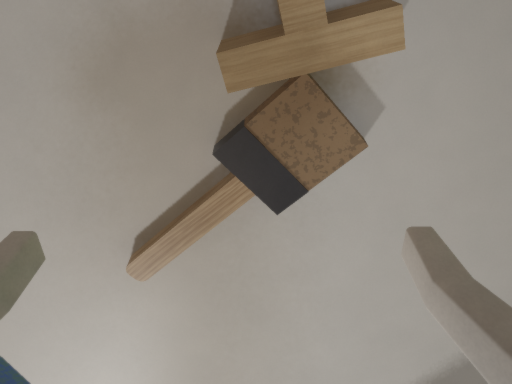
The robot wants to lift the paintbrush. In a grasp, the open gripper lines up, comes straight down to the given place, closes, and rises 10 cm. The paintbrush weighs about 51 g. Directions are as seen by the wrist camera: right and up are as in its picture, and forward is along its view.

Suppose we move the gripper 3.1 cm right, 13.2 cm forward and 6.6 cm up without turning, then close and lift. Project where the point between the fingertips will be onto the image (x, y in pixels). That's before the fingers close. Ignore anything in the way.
(296, 97)

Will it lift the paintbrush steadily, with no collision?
No

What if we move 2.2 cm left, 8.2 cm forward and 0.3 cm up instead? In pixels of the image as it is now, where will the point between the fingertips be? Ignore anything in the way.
(186, 214)

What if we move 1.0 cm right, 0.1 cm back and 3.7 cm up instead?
(263, 90)

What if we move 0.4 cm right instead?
(239, 243)

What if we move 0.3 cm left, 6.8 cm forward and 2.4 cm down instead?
(228, 282)

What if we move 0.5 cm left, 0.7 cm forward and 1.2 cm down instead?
(205, 289)

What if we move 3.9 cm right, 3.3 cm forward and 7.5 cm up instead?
(351, 0)

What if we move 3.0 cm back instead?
(206, 267)

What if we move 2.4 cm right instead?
(321, 244)
